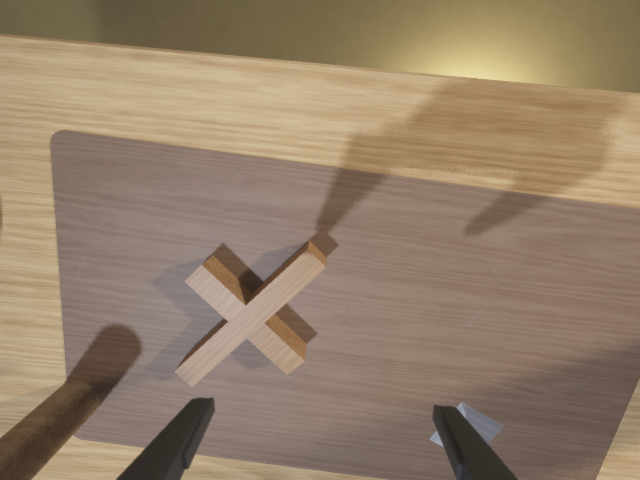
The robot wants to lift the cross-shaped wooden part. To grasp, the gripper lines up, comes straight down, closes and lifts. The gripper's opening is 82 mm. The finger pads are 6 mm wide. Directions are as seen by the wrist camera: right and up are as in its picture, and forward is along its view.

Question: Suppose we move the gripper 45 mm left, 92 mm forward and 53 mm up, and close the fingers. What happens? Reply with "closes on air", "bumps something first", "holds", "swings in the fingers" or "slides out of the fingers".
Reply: bumps something first

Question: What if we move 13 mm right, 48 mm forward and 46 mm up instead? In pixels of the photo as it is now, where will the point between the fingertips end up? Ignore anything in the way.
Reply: [347, 271]

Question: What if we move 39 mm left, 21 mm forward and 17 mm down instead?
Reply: [234, 421]

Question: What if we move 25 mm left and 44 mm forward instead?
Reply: [272, 363]

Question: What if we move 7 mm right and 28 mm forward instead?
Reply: [336, 376]

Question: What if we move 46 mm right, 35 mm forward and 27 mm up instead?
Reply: [418, 315]

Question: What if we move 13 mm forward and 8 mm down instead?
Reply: [323, 410]

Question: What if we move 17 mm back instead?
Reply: [323, 434]

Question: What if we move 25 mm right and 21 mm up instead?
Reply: [390, 351]
